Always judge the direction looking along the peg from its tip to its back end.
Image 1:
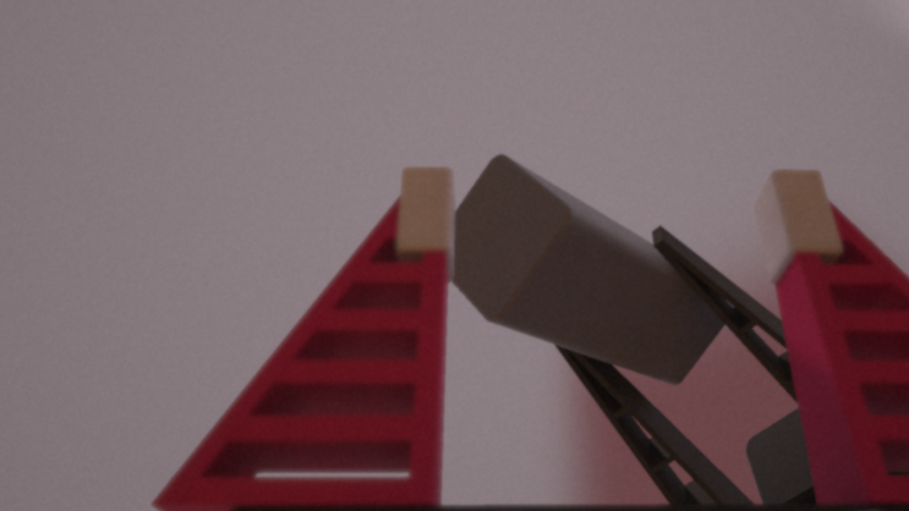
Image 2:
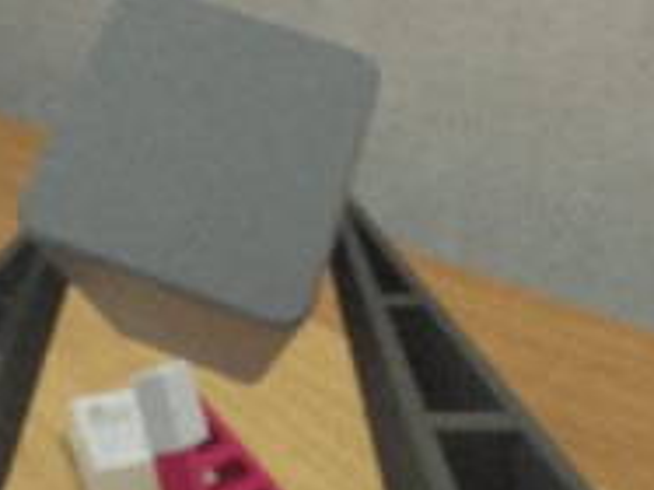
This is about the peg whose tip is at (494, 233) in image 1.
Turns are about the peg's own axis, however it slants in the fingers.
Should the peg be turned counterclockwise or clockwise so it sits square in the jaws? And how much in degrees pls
20° clockwise
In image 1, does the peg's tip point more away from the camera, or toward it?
Toward
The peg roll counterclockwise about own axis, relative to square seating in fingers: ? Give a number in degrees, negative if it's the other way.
20
